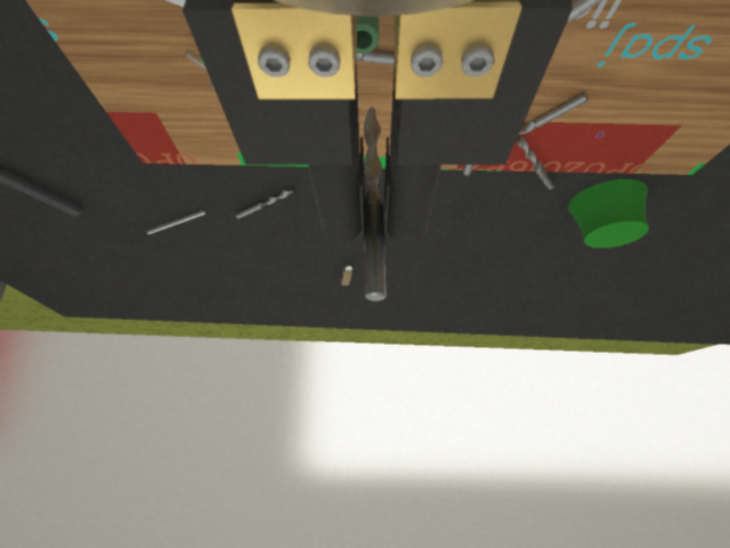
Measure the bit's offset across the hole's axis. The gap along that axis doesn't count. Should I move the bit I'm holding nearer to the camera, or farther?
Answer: I should move it farther.
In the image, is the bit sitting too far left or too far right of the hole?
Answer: Right
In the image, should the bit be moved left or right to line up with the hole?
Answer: Left
